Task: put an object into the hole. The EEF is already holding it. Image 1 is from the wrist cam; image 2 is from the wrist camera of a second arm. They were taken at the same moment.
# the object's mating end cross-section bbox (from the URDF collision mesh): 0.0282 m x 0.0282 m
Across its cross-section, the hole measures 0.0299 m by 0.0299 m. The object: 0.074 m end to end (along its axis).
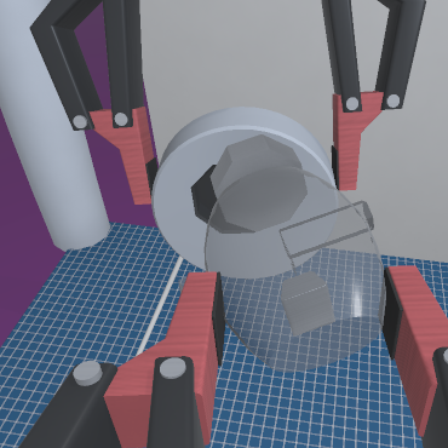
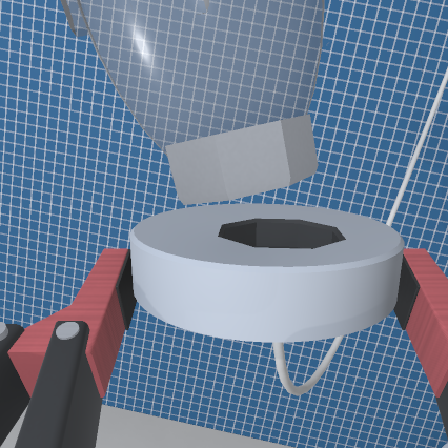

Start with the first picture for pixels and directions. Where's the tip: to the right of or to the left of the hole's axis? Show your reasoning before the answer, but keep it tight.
Tip at [255, 174], hole at [234, 200]
Gap along the axis ≈ 14.3 mm
Pushed straight in, it lands at [255, 153]
Its miss has a component of 18.4 px right
Scale that way ≈ 2.71 px/mm
Offset = 18.4 / 2.71 = 6.8 mm
=> Right

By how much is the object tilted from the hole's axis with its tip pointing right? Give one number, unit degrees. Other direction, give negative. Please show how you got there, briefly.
Tip at [255, 174]
50 mm back along its center line: [296, 273]
If it were straight, that would be at [253, 277]
The difference has a component of 43.0 px right
At about 3.87 px/mm, that's 43.0 / 3.87 = 11.1 mm
Its tail end leans asin(11.1 / 50) = 13° that way, so its tip points left
=> -13

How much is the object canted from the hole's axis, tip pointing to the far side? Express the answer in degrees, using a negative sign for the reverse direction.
+1

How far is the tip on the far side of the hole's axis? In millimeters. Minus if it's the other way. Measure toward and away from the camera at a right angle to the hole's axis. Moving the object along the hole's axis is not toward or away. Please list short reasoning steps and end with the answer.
The first picture: tip at [255, 174], hole at [234, 200]
The second picture: tip at [245, 186], hole at [280, 231]
Let g be the gap along the axis, d the offset away from the first picture's camera, and s the offset to the right in the first picture
s ≈ 6.8 mm
In the first picture it looks -9.2 mm out along the axis: 0.57 g + 0.82 d - 0.03 s = -9.2
In the second picture it looks 9.0 mm out along the axis: 0.97 g + 0.24 d + 0.01 s = 9.0
Solving: g = 14.4 mm, d = -21.0 mm
=> -21.0

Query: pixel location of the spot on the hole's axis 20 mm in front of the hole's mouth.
[232, 233]

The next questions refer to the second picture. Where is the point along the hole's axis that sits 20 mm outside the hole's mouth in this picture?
[283, 153]

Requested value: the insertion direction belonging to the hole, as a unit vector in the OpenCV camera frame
[-0.01, 0.96, 0.29]

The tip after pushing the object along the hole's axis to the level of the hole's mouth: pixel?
[244, 252]
